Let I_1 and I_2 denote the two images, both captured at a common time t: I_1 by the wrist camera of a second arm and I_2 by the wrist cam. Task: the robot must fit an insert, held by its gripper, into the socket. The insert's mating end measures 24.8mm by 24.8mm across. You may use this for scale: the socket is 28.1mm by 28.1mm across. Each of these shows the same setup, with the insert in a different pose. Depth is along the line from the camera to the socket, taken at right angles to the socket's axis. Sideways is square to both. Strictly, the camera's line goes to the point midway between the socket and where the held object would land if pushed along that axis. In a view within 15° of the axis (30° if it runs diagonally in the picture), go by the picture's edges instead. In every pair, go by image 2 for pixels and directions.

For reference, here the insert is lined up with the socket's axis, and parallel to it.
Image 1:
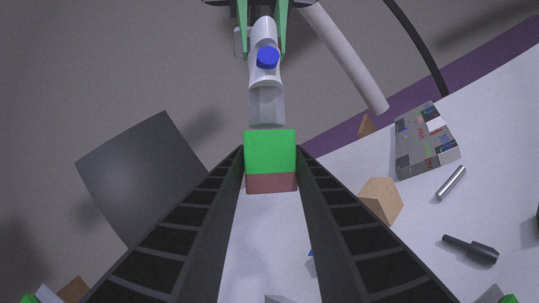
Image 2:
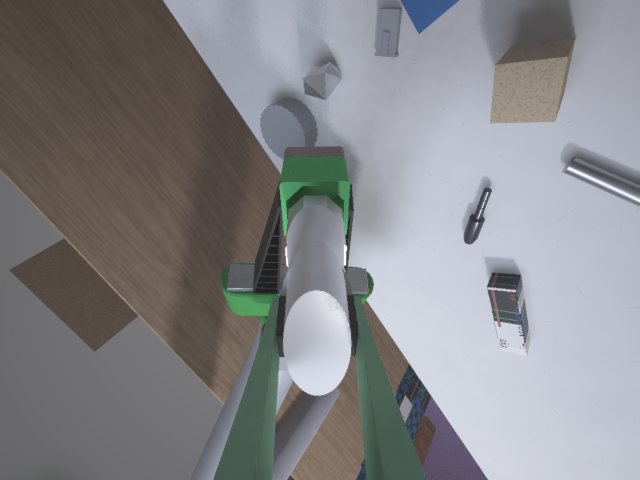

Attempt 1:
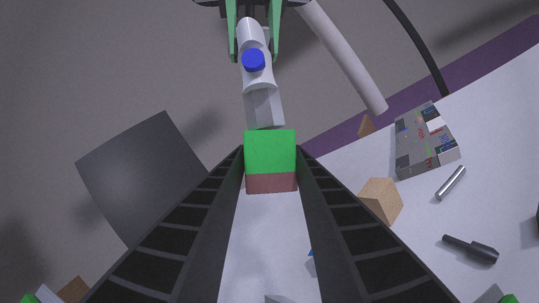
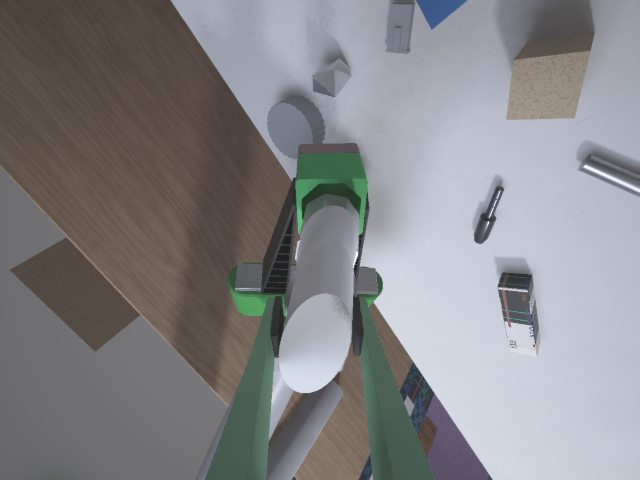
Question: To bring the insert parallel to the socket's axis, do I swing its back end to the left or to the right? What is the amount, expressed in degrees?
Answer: Right, 7.4 degrees
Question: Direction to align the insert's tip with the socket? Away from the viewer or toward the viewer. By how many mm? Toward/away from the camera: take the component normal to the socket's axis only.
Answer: Toward, 2.3 mm
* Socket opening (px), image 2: (331, 209)
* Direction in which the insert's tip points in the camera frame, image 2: [0.12, -0.65, 0.75]

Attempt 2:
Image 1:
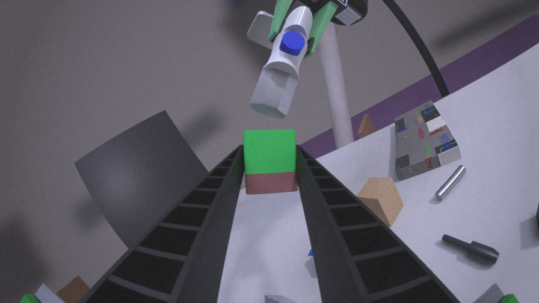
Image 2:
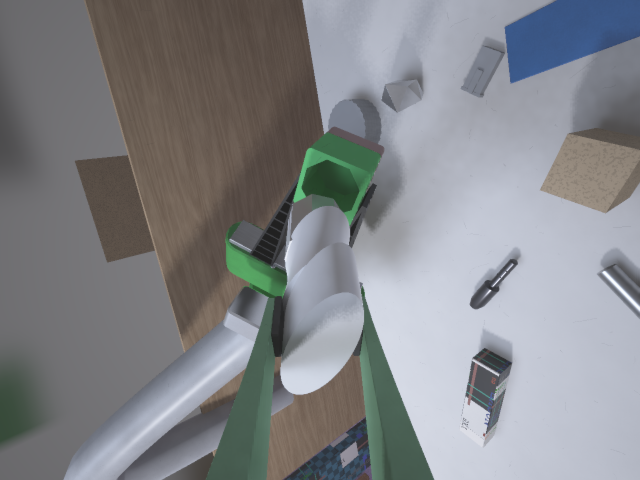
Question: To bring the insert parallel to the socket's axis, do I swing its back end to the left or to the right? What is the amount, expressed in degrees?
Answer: Left, 19.9 degrees
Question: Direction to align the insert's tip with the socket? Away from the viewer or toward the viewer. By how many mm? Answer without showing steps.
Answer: Toward, 8.7 mm
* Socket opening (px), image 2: (329, 189)
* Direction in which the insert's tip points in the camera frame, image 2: [0.00, -0.64, 0.77]
